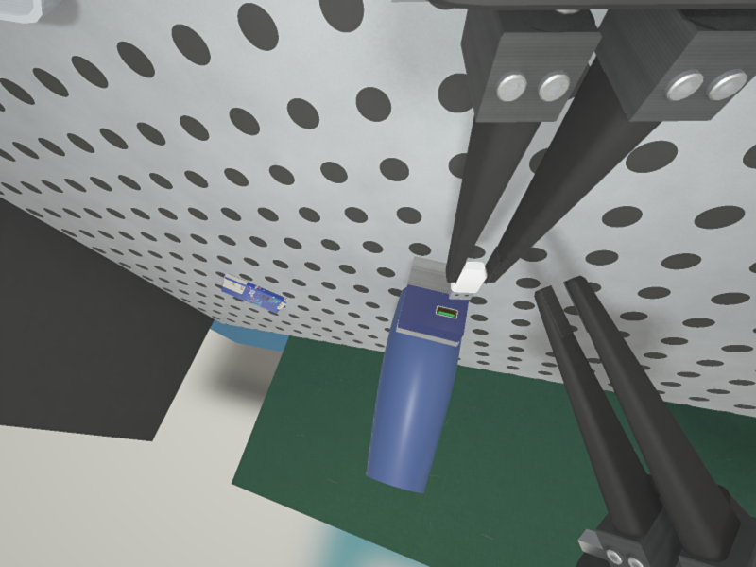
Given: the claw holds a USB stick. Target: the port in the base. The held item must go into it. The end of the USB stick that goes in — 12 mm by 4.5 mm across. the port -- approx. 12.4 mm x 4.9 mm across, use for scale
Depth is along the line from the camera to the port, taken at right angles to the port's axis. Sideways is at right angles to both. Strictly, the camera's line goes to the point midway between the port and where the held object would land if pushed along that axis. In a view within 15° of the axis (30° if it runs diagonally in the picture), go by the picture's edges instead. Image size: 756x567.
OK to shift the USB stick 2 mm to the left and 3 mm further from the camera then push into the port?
Not yet. That move goes the wrong way. Twist the USB stick 12° clockwise, as seen from its rear end. Shift the USB stick 2 mm to the left and 3 mm nearer to the camera. Then guide it straight in.
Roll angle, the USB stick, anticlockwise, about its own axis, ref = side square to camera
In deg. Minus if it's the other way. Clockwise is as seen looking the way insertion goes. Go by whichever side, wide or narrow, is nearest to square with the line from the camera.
28
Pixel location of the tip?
(459, 295)
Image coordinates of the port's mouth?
(446, 312)
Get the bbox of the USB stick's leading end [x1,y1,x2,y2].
[448, 291, 470, 299]
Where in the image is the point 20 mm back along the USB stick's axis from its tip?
(467, 279)
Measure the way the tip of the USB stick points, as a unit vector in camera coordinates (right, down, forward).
[0.01, 0.44, 0.90]
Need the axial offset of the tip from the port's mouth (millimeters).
21
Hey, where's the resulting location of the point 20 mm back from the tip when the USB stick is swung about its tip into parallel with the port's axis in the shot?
(467, 279)
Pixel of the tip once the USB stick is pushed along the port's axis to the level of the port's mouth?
(452, 309)
